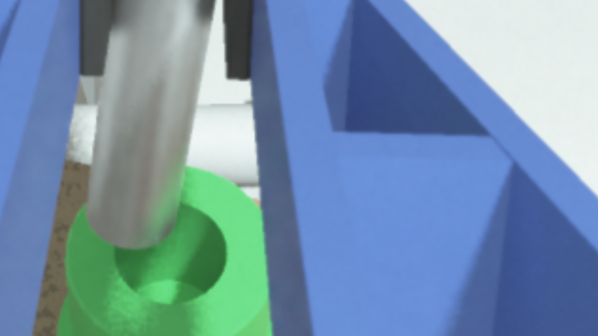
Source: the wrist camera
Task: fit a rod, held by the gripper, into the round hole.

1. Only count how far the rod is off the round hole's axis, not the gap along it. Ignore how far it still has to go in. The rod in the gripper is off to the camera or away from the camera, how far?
Away from the camera, 2 mm.
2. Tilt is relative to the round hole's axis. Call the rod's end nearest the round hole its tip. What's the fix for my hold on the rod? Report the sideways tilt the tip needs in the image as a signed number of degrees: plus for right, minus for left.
6°
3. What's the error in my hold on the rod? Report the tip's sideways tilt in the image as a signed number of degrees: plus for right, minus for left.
-6°
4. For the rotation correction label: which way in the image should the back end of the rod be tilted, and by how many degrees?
Left, 6°
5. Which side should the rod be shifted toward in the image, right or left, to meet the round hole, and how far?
Right, 5 mm
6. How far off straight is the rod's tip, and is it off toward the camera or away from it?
9°, toward the camera
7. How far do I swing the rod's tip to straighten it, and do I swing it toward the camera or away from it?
9°, away from the camera
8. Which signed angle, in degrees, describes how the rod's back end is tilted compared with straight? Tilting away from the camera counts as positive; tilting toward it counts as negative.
+9°
